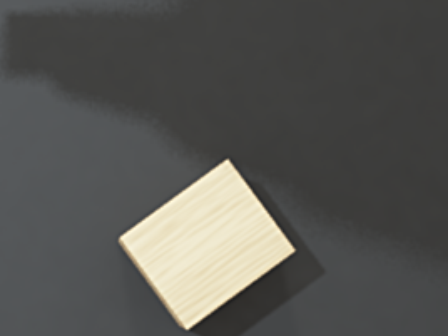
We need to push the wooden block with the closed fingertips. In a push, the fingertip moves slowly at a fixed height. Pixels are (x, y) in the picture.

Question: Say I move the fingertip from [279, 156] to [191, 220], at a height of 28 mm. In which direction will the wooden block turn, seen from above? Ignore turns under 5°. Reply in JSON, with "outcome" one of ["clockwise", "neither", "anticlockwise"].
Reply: {"outcome": "anticlockwise"}
